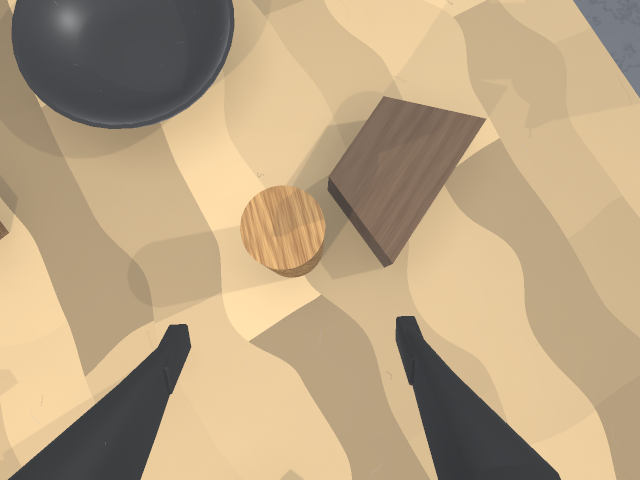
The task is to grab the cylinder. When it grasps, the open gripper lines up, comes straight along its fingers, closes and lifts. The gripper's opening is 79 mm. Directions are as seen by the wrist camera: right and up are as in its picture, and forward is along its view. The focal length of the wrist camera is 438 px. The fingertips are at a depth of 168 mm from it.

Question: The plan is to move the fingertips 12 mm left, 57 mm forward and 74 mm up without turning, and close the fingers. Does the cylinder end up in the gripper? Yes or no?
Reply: No

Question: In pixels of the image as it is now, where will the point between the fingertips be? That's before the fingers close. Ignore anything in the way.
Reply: (275, 165)

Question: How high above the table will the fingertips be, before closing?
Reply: 89 mm

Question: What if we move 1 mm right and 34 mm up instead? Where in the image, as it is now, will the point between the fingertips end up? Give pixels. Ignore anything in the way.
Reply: (294, 244)

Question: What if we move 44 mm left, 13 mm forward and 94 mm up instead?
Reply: (189, 99)

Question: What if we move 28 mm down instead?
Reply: (292, 405)

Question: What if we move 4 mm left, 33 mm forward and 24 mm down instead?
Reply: (287, 370)

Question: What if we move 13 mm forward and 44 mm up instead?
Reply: (294, 219)

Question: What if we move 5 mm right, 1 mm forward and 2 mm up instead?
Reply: (305, 326)
